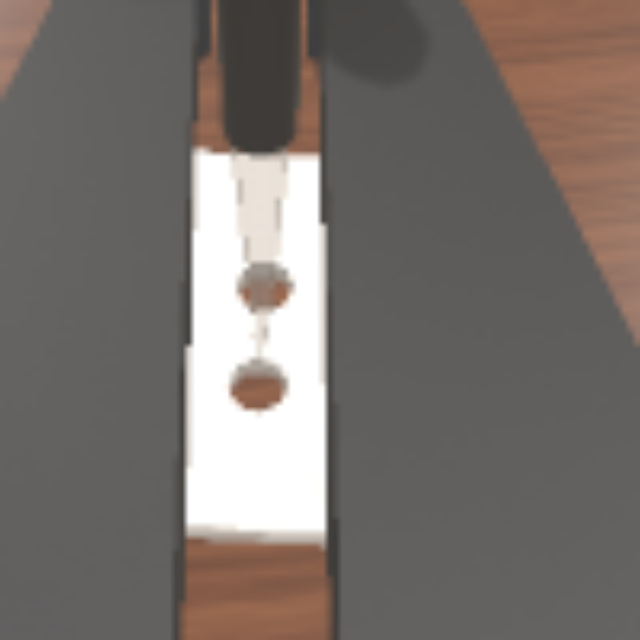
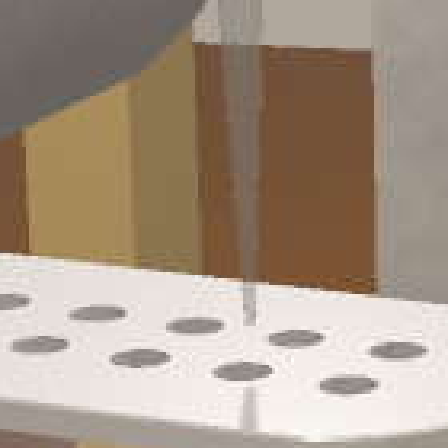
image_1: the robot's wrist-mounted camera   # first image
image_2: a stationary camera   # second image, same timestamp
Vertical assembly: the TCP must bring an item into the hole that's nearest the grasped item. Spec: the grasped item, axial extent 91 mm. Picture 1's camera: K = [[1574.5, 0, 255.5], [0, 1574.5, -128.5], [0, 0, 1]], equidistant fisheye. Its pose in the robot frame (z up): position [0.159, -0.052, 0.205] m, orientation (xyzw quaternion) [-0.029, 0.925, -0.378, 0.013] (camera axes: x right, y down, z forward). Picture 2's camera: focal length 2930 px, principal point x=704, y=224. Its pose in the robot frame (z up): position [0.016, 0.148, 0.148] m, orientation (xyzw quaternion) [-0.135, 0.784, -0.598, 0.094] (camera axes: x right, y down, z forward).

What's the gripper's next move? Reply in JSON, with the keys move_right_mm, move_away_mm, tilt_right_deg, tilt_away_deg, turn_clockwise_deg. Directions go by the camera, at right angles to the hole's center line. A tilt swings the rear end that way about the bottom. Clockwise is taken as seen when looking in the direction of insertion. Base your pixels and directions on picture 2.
{"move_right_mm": -0.9, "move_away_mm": -1.3, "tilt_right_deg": 0, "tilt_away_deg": 0, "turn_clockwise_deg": 0}

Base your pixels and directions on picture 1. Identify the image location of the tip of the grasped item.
x=261, y=353

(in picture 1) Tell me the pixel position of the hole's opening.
x=258, y=385

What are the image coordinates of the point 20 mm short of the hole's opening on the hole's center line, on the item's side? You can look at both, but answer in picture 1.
x=258, y=300

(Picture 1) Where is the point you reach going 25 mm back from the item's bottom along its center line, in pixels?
x=260, y=237

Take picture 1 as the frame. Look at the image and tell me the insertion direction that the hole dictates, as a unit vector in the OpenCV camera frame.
[0.00, 0.70, 0.71]

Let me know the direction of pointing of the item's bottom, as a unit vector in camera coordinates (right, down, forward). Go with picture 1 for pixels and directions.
[0.00, 0.70, 0.71]

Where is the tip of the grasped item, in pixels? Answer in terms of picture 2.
x=250, y=325

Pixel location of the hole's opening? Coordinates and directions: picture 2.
x=242, y=371

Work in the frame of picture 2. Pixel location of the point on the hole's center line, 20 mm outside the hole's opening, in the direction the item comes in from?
x=237, y=198

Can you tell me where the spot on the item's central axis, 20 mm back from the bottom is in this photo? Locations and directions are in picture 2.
x=244, y=152

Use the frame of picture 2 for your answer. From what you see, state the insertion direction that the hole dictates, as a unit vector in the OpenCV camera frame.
[-0.01, 0.96, 0.27]

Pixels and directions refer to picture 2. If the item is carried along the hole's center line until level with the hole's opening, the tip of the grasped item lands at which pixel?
x=251, y=367

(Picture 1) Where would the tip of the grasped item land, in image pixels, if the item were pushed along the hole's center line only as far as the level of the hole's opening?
x=260, y=372
